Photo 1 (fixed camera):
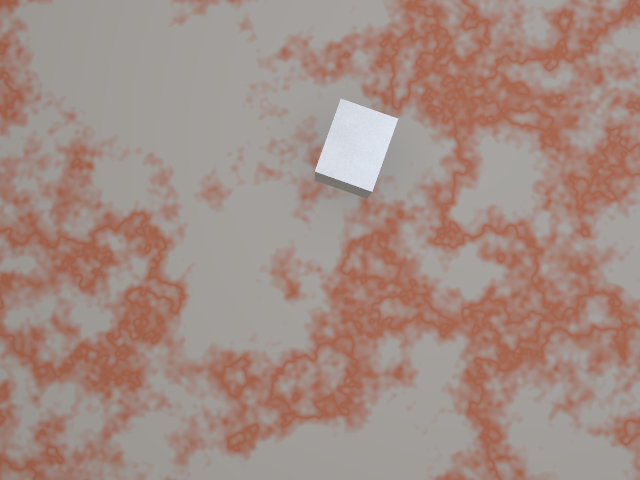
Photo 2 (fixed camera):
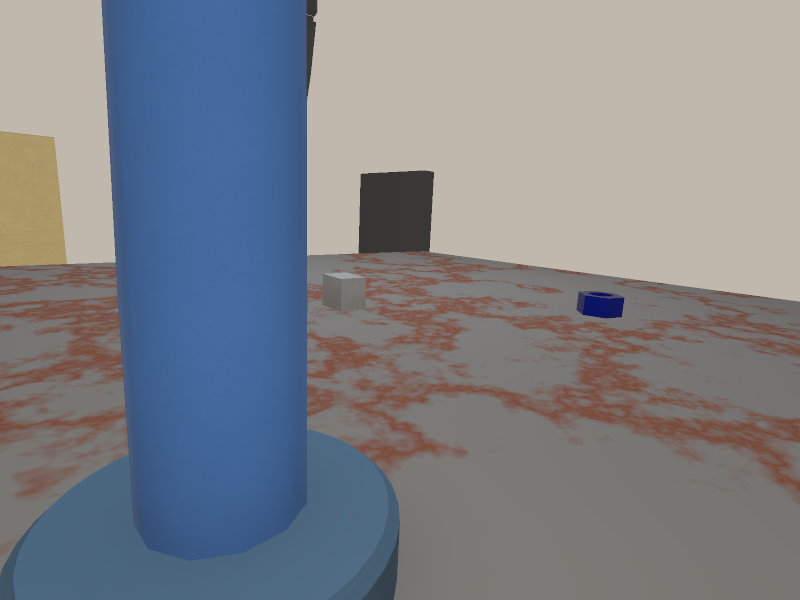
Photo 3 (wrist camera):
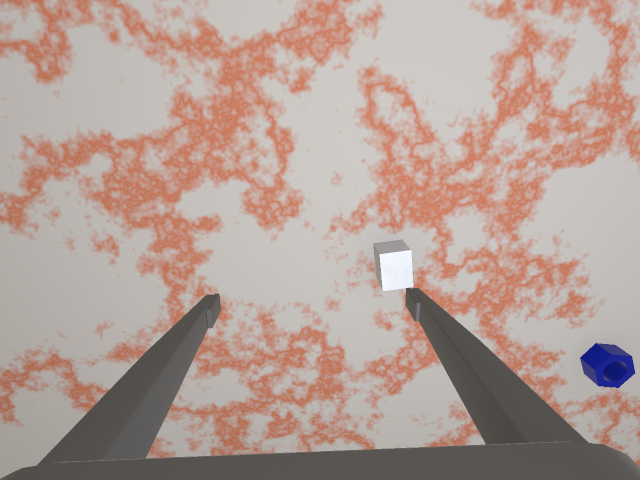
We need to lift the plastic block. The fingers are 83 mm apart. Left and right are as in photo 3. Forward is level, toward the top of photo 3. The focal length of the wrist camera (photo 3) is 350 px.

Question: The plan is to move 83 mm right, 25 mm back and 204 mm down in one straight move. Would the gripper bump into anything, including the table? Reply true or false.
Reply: true

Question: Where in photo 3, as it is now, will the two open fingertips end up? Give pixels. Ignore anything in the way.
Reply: (351, 232) and (431, 229)

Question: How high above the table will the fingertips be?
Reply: -32 mm

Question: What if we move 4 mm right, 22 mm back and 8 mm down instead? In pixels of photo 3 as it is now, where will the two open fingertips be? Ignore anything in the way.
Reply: (236, 335) and (405, 330)

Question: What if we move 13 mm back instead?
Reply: (223, 327) and (403, 321)

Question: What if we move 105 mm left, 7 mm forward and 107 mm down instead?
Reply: (109, 227) and (224, 224)

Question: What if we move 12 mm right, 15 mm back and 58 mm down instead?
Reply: (264, 280) and (397, 276)
